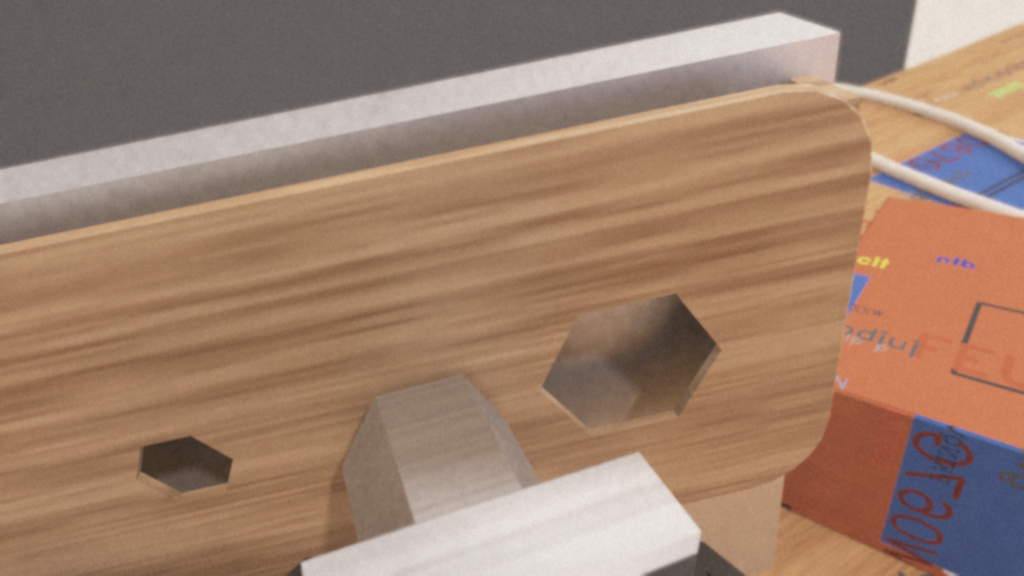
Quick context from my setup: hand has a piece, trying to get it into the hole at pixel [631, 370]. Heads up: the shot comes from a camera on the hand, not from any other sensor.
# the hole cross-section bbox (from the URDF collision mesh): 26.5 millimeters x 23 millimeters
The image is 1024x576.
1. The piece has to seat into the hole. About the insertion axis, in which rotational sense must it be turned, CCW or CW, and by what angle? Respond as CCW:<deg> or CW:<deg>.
CCW:8.1

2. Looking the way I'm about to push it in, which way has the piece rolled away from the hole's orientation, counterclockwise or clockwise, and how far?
Clockwise, 8.1°.

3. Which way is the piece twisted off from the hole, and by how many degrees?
Clockwise, 8.1°

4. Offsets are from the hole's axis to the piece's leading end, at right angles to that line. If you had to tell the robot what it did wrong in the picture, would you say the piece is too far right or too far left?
I'd say it's too far left.

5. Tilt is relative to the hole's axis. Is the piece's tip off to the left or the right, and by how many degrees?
The left, 13.0°
